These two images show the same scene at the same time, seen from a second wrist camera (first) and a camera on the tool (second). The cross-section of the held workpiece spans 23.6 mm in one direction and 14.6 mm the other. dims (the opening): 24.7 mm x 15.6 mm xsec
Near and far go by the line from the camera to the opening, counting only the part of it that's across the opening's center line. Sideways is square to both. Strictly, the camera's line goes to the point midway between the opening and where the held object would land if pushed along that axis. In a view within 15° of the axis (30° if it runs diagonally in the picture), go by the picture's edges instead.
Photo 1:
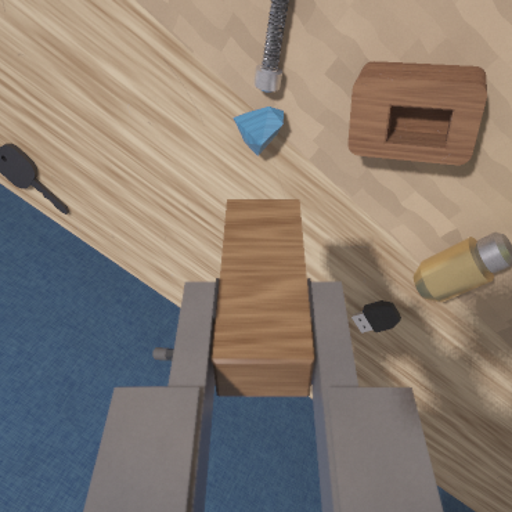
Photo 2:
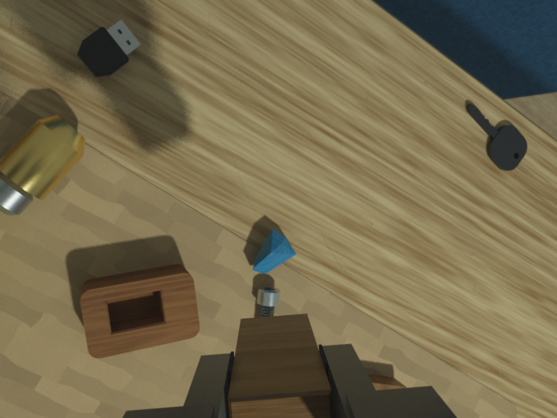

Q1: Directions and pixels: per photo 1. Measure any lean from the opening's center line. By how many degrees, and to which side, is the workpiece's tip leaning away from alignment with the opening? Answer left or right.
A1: 18 degrees, left
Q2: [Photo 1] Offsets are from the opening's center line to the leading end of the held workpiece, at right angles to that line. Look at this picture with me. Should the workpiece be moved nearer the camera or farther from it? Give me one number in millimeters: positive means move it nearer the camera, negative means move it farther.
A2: +16.5 mm
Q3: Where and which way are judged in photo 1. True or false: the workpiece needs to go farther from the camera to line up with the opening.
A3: False
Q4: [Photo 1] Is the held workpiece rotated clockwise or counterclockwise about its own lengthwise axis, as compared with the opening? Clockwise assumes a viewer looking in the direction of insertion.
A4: Clockwise
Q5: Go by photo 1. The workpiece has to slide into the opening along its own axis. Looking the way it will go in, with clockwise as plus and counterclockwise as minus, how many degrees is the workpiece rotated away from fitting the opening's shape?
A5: +3°
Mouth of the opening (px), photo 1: (418, 127)
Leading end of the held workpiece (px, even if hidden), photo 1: (263, 216)
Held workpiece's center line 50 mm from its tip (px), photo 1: (263, 325)
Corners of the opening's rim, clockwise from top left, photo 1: (390, 106), (453, 111), (444, 148), (385, 143)
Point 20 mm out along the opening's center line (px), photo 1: (413, 147)
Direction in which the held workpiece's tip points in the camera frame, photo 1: [0.00, -0.72, 0.69]
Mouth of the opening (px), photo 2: (136, 311)
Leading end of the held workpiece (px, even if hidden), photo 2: (275, 335)
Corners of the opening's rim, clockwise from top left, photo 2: (106, 300), (160, 290), (164, 322), (111, 333)
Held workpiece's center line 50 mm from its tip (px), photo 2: (279, 393)
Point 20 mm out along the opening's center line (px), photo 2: (139, 324)
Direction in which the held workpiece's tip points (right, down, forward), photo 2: [-0.03, -0.06, 1.00]
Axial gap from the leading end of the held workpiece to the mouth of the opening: 77.3 mm
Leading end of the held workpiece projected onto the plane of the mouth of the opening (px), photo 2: (225, 285)
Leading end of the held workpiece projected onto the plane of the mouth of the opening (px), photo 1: (315, 129)
